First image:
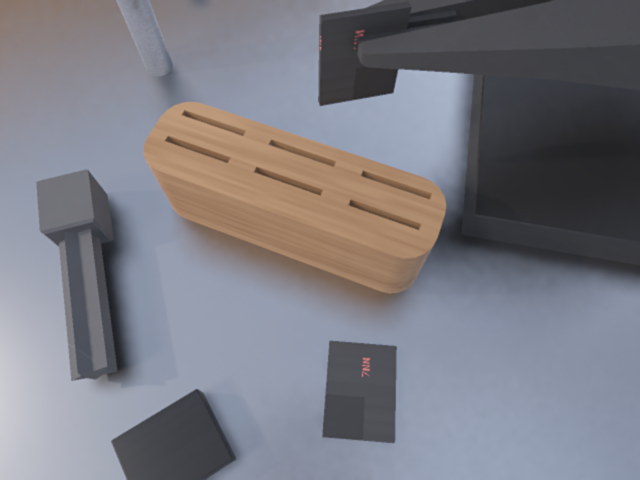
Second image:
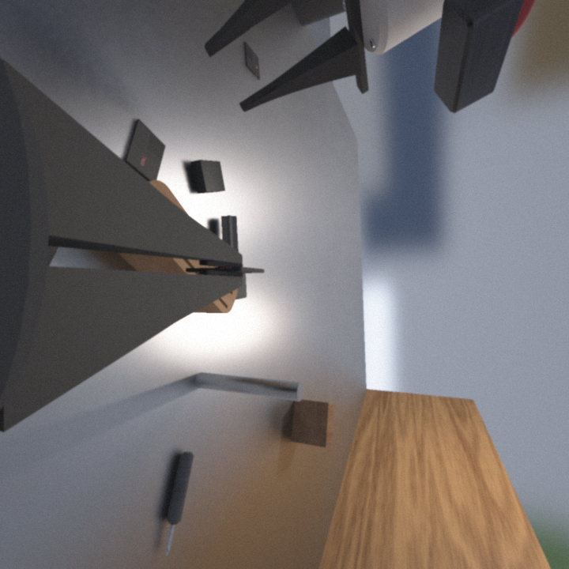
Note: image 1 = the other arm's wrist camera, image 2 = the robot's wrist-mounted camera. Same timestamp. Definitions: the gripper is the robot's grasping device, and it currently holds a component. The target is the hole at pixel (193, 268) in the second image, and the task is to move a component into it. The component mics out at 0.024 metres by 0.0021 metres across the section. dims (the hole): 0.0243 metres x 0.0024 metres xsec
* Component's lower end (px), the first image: x=356, y=97
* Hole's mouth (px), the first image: x=302, y=152
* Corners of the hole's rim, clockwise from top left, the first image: x=271, y=139, x=336, y=161, x=333, y=166, x=268, y=144
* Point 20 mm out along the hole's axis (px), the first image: x=300, y=115
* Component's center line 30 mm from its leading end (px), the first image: x=365, y=16
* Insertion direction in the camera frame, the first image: [-0.01, 0.42, 0.91]
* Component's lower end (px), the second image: x=200, y=271
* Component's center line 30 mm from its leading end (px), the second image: x=249, y=270
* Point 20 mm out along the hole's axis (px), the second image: x=220, y=267
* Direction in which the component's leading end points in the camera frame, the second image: [-0.92, 0.00, 0.38]
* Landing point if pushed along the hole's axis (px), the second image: x=171, y=272
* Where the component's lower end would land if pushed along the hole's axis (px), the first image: x=352, y=135
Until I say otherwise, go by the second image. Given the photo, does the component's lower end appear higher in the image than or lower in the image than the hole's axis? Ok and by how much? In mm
Lower, 1.6 mm
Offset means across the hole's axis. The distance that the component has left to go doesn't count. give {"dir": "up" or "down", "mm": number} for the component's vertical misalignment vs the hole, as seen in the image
{"dir": "down", "mm": 1.6}
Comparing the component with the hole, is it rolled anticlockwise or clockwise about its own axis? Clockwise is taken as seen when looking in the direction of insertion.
Anticlockwise
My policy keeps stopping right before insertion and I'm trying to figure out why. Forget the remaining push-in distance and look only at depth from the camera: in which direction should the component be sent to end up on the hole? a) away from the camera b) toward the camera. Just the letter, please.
a
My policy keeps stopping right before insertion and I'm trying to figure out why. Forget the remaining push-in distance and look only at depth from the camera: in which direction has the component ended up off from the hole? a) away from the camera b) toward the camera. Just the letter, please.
b
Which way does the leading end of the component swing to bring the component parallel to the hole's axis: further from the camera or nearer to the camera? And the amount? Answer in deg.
Nearer, 1 degree
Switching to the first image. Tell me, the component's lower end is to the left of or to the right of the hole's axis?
Right
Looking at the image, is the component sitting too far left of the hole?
No
